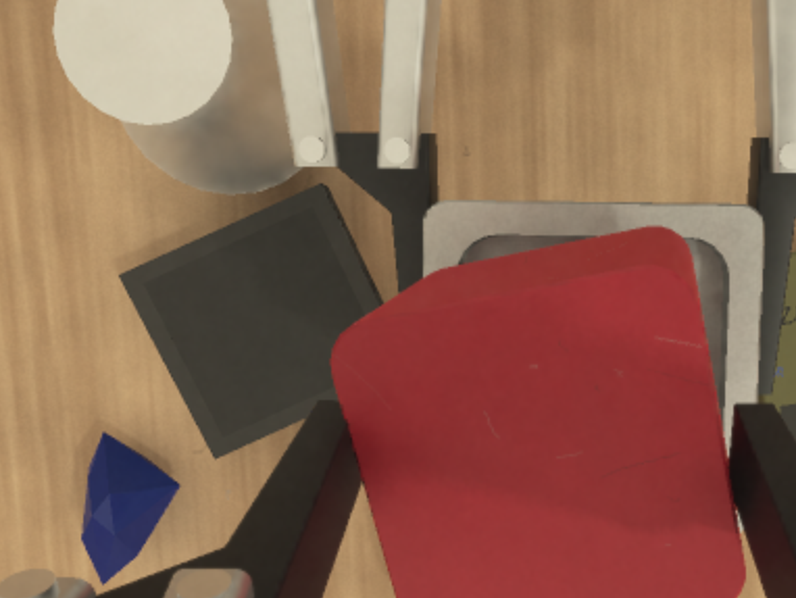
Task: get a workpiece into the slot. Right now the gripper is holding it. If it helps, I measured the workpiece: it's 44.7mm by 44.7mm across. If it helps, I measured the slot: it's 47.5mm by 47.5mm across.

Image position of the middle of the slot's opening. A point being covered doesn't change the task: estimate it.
[590, 372]

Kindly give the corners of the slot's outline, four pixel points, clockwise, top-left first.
[455, 234], [731, 237], [720, 506], [456, 501]

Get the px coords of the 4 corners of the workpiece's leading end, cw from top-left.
[407, 275], [685, 218], [733, 488], [473, 529]

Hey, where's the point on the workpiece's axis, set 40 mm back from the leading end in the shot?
[541, 468]

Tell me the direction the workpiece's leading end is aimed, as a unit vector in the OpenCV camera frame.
[0.10, -0.29, 0.95]

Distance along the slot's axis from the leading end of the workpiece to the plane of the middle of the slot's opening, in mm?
Unclear from nearly end-on: about 6 to 24 mm. A look from the side would help.

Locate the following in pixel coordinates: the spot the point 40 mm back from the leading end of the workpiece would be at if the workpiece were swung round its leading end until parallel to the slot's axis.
[571, 425]

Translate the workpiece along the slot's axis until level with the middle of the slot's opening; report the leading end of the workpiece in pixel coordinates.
[573, 373]

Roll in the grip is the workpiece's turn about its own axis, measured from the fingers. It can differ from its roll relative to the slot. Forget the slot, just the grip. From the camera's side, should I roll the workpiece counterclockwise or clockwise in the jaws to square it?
clockwise

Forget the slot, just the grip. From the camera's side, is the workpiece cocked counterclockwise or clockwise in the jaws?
counterclockwise

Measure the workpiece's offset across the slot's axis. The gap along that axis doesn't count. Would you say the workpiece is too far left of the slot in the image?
Yes

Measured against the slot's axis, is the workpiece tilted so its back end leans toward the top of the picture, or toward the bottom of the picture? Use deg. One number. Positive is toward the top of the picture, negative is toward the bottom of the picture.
-7.8

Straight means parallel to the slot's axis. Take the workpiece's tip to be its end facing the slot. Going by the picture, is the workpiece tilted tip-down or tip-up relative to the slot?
tip-up

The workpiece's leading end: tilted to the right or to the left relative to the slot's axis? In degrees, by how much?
right, 5.3°

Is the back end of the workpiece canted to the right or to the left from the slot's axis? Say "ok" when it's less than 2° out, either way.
left

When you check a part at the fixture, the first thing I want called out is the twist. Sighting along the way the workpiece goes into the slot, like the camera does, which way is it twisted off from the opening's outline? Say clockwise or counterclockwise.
counterclockwise

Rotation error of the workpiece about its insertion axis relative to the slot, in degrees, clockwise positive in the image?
-12.5
